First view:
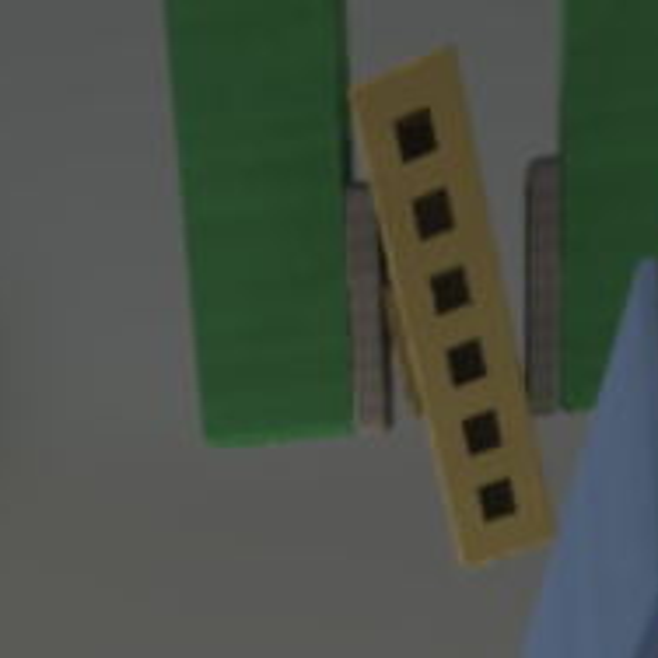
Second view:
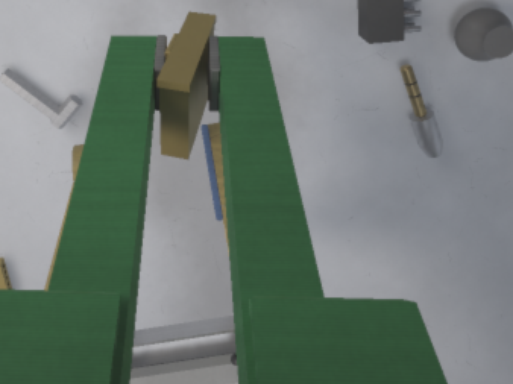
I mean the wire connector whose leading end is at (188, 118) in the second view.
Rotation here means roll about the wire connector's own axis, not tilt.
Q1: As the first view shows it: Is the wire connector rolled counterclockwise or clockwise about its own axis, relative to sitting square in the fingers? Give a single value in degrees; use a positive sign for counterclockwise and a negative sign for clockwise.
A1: 13.1
